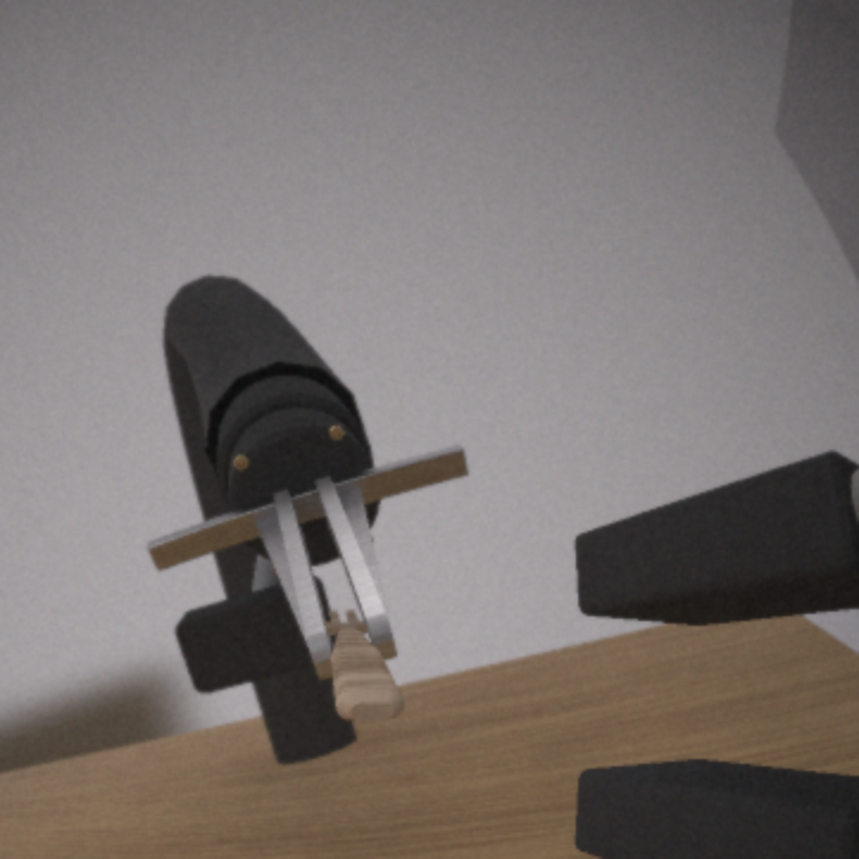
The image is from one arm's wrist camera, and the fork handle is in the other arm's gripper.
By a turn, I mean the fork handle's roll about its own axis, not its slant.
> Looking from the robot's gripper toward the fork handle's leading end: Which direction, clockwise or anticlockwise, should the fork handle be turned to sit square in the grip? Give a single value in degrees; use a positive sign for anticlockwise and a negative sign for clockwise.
-15.0
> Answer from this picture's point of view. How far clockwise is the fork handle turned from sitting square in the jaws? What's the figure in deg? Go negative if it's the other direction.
+15.0
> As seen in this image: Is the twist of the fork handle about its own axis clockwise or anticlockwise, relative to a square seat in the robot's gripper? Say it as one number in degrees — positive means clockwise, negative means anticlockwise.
+15.0
